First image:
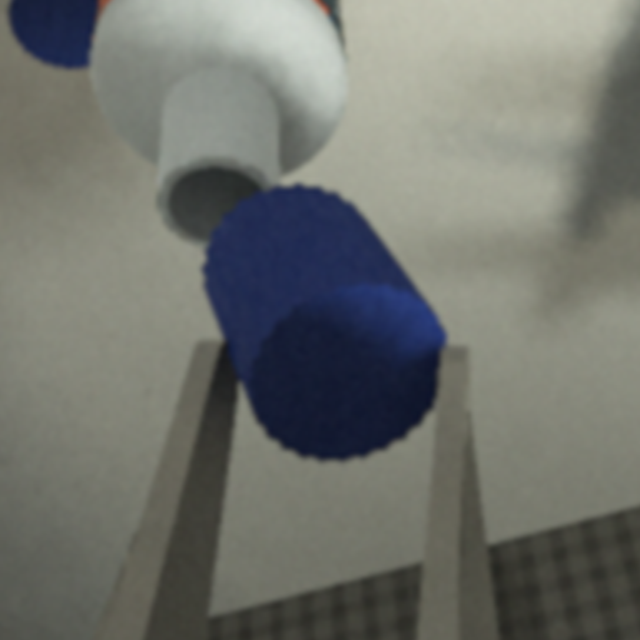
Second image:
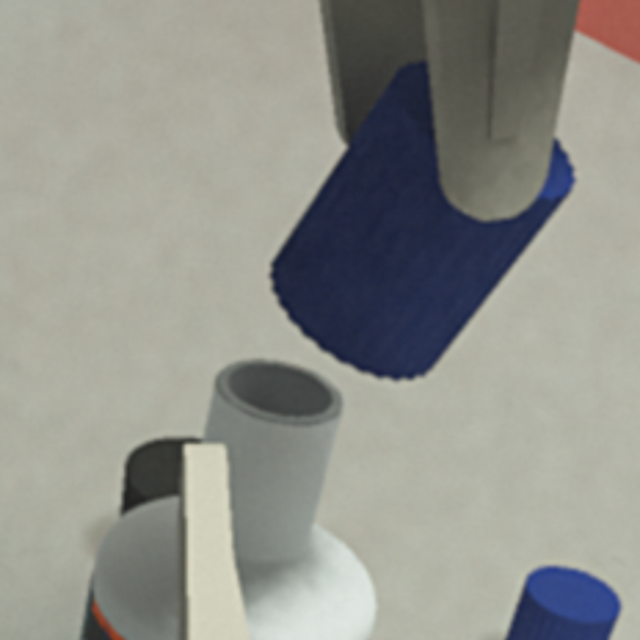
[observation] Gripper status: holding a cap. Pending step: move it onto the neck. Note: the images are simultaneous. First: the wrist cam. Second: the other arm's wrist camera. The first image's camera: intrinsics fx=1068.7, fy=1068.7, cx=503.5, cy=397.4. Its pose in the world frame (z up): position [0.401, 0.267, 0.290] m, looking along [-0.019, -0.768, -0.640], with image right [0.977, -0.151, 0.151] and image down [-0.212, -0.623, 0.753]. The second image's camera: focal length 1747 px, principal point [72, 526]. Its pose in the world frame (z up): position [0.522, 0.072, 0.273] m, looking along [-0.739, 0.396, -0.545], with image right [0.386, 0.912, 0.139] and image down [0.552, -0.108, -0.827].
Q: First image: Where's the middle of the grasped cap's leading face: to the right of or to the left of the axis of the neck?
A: Right
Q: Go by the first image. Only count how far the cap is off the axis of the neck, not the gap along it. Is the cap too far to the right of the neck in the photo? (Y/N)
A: Y
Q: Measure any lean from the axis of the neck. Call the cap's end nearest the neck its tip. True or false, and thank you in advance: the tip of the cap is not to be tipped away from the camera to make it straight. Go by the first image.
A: True
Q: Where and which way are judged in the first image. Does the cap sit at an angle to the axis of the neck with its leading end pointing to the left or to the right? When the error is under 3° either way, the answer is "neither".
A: Left
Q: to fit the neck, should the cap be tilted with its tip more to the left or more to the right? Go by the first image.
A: right
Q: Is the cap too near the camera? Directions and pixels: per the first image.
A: Yes
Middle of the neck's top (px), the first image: [219, 206]
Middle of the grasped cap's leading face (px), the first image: [292, 266]
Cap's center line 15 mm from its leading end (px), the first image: [324, 325]
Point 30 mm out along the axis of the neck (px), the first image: [213, 374]
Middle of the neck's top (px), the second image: [280, 389]
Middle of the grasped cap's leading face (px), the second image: [354, 311]
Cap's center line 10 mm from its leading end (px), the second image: [401, 245]
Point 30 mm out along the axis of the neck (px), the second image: [335, 155]
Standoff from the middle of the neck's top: 16 mm
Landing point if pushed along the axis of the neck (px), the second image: [323, 430]
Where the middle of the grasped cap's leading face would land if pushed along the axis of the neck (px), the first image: [289, 187]
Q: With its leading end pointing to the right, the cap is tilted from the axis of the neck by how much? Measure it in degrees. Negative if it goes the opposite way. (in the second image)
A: -18.6
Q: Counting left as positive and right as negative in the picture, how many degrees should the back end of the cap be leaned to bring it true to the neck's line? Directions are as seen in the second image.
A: 18.6°
